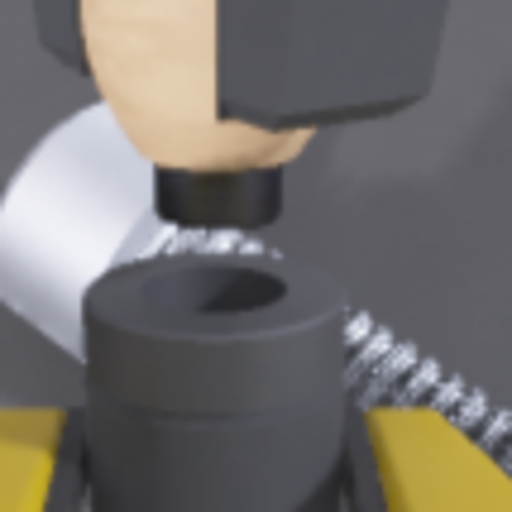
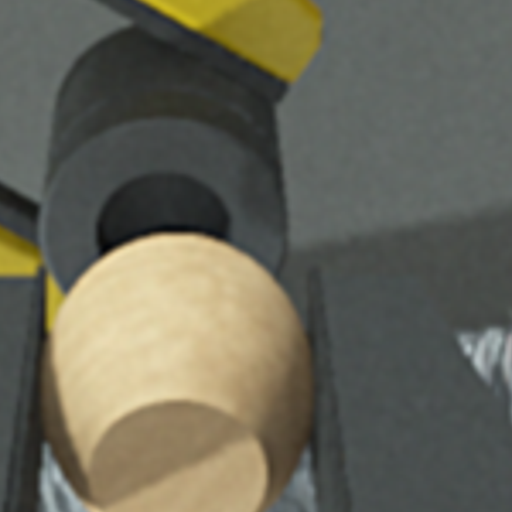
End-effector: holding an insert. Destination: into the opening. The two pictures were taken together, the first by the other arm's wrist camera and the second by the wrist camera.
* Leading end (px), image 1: (218, 214)
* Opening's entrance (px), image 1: (214, 288)
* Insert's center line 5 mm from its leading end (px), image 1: (218, 153)
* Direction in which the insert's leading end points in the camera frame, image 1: [0.01, 0.94, 0.34]
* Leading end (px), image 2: (177, 277)
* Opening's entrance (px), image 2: (164, 234)
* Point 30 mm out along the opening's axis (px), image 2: (162, 426)
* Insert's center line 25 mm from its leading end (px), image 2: (177, 445)
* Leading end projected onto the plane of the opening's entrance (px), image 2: (177, 245)
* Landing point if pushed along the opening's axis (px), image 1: (218, 282)
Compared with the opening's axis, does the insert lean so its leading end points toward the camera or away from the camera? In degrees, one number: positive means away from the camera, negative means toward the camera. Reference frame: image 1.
0
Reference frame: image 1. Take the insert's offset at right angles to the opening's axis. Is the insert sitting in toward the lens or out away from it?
out
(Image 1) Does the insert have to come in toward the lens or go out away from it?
in
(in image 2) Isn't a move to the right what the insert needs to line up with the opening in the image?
No
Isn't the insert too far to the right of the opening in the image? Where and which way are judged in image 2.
Yes
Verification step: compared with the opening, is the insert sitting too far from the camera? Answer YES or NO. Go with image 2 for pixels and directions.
YES
